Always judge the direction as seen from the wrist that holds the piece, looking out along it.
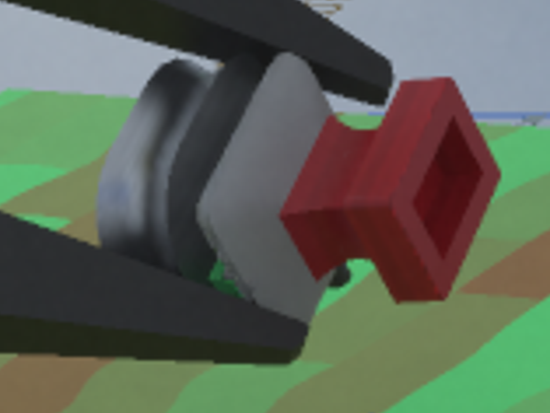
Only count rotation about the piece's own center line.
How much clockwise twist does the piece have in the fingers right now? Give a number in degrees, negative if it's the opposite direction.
-16.1
